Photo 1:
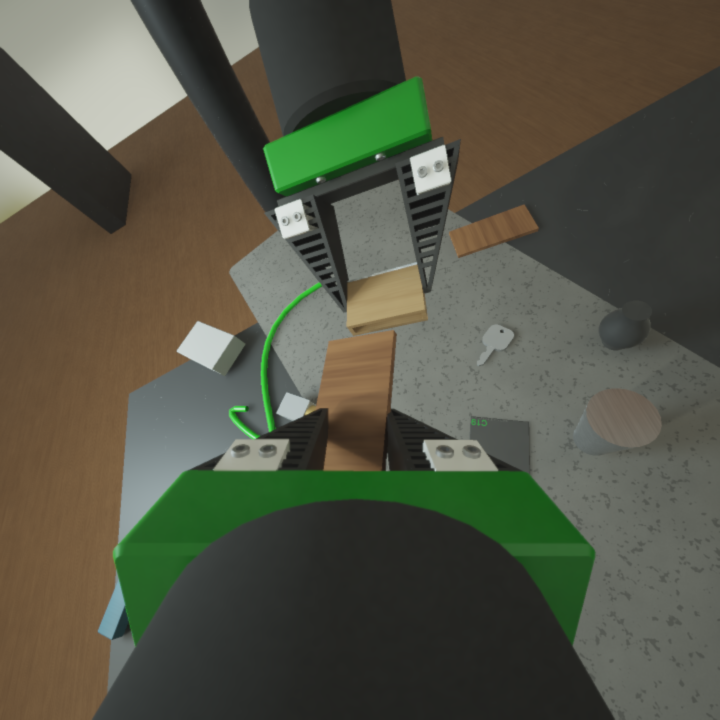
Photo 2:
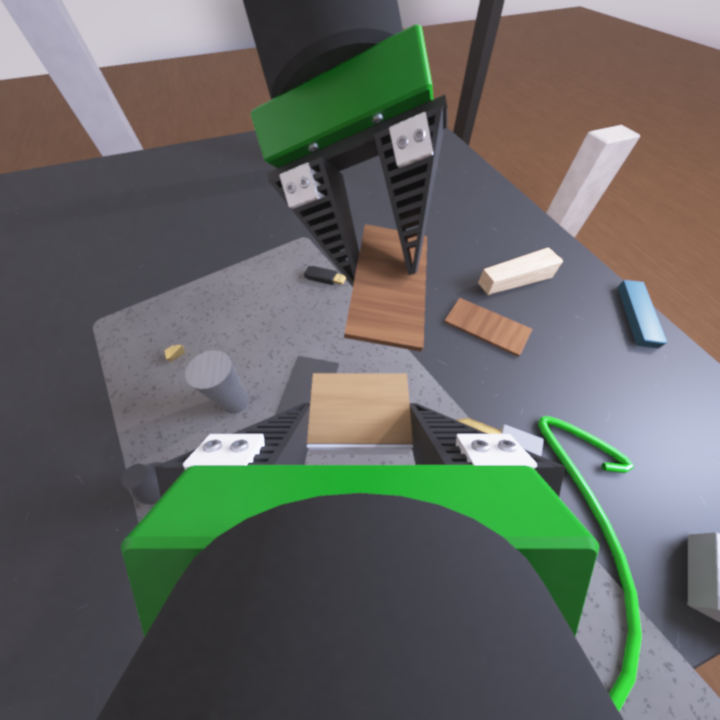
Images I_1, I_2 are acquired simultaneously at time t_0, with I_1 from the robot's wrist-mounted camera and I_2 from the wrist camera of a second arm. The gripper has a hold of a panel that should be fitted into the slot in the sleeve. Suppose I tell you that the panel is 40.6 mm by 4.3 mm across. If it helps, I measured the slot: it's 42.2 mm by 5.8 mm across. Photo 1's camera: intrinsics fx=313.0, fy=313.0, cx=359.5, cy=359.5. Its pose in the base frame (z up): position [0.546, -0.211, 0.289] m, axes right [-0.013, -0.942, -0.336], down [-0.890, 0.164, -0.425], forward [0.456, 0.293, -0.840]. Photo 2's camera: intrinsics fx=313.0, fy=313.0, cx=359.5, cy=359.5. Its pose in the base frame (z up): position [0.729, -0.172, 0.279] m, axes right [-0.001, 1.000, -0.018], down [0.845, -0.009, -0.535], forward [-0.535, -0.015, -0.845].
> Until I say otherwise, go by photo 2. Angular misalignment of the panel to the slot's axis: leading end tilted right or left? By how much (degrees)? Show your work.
Leading end at (383, 343)
50 mm back along its center line: (391, 272)
If it were straight, that would be at (380, 272)
The difference has a component of 11.0 px right
At about 1.7 px/mm, that's 11.0 / 1.7 = 6.5 mm
Its rear end leans asin(6.5 / 50) = 7° that way, so its leading end points left
Answer: 7 deg left
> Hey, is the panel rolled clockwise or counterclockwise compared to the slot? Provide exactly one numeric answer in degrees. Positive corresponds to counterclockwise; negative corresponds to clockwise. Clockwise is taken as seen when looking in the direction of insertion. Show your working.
Across its leading end, its midline runs from (343, 335) to (422, 350)
Matched to the slot, that would run from (343, 338) to (423, 347)
So it's rolled about 7° counterclockwise
Answer: 7
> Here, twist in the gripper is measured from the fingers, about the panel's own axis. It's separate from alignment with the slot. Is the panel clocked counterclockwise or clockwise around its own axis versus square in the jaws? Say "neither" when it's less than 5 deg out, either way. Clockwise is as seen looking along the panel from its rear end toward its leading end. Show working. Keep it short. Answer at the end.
Across its leading end, its midline runs from (343, 335) to (422, 350)
Square in the fingers, that would run from (347, 346) to (423, 338)
So it's rolled about 29° counterclockwise
Answer: Counterclockwise
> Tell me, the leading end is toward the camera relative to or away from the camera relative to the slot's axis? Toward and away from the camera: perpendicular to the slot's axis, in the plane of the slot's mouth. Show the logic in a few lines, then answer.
Photo 2: leading end at (383, 343), slot at (360, 378)
Photo 1: leading end at (361, 337), slot at (386, 323)
Let g be the gap along the axis, d the offset away from photo 2's camera, and s the offset to the right in photo 2
s ≈ 12.4 mm
In photo 2 it looks 18.0 mm out along the axis: 0.89 g - 0.45 d + 0.02 s = 18.0
In photo 1 it looks 6.8 mm out along the axis: 0.81 g + 0.57 d + 0.12 s = 6.8
Solving: g = 14.3 mm, d = -11.1 mm
Answer: Toward
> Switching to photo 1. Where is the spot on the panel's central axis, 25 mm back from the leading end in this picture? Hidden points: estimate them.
(355, 378)
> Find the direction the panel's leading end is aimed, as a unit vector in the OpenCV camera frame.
[0.12, -0.89, 0.45]
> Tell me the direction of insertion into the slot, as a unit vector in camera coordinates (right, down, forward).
[0.00, -0.87, 0.49]
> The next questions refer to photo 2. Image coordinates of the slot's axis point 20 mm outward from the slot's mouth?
(360, 346)
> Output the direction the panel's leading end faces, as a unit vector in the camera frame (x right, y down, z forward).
[-0.13, 0.86, -0.50]
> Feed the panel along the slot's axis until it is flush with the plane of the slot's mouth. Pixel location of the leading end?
(384, 367)
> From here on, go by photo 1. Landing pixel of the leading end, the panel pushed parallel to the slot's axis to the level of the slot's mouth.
(361, 316)
